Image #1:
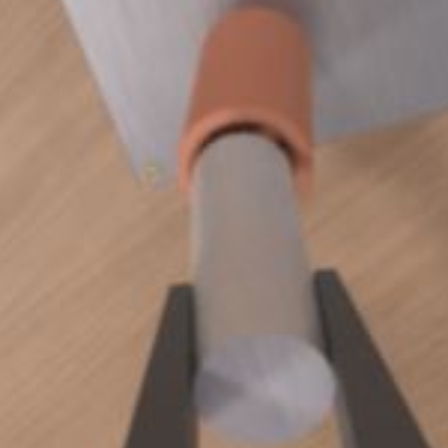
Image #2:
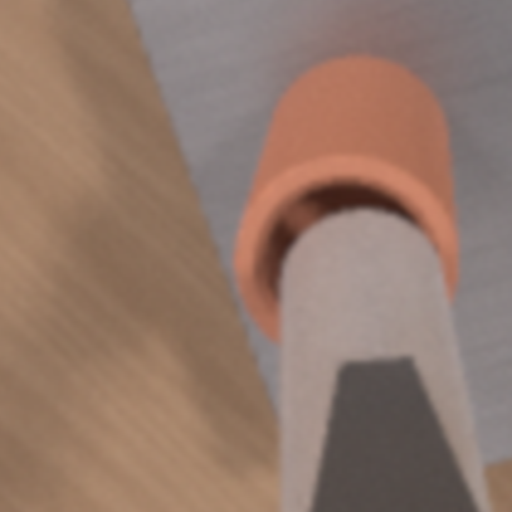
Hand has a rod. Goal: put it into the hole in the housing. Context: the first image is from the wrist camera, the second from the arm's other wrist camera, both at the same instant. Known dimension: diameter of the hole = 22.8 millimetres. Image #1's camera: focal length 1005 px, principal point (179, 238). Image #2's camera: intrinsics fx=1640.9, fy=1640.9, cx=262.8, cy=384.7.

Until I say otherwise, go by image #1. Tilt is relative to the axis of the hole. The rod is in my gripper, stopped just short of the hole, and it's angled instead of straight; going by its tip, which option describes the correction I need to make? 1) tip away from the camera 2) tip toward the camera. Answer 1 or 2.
2

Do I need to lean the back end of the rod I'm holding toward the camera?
No.

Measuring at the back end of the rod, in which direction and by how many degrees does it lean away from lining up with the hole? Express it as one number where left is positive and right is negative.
-5°

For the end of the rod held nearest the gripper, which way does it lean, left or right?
right

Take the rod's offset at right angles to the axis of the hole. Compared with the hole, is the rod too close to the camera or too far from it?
Too close
